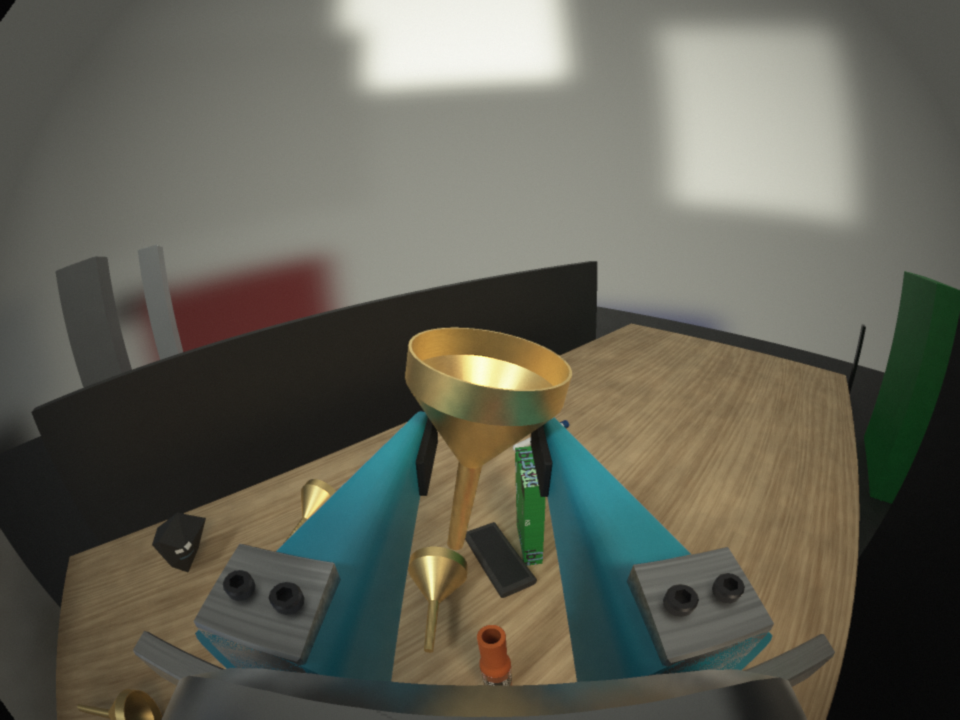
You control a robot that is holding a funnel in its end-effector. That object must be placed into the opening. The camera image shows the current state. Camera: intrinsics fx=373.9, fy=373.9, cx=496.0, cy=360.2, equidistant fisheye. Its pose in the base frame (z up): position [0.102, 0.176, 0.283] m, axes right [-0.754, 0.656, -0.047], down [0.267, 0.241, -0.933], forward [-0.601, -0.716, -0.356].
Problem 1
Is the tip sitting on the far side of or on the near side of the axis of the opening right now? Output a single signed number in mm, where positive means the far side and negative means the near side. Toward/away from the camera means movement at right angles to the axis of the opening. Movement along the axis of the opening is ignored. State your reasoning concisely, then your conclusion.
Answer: Tip at (455, 544), opening at (491, 636)
Gap along the axis ≈ 71.3 mm
Pushed straight in, it lands at (471, 625)
Its miss has a component of 13.6 px to the far side
Scale that way ≈ 1.53 px/mm
Offset = 13.6 / 1.53 = 8.9 mm
Final answer: 8.9
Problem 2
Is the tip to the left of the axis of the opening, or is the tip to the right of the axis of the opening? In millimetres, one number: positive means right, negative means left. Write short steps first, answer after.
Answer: Tip at (455, 544), opening at (491, 636)
Gap along the axis ≈ 71.3 mm
Pushed straight in, it lands at (471, 625)
Its miss has a component of 17.9 px left
Scale that way ≈ 1.88 px/mm
Offset = 17.9 / 1.88 = 9.5 mm
Final answer: -9.5
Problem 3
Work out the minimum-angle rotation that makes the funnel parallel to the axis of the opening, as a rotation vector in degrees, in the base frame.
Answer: [8, 10, 0]
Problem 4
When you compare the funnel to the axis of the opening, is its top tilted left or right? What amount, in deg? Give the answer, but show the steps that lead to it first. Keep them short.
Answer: Tip at (455, 544)
50 mm back along its center line: (473, 447)
If it were straight, that would be at (439, 445)
The difference has a component of 33.9 px right
At about 2.98 px/mm, that's 33.9 / 2.98 = 11.4 mm
Its top leans asin(11.4 / 50) = 13° that way, so its tip points left
Final answer: Right, 13 deg
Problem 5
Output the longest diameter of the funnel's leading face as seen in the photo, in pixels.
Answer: 16 px
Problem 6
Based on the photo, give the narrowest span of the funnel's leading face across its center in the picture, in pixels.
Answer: 12 px
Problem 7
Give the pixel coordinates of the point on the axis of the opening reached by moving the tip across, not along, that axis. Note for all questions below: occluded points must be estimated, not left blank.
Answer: (481, 557)
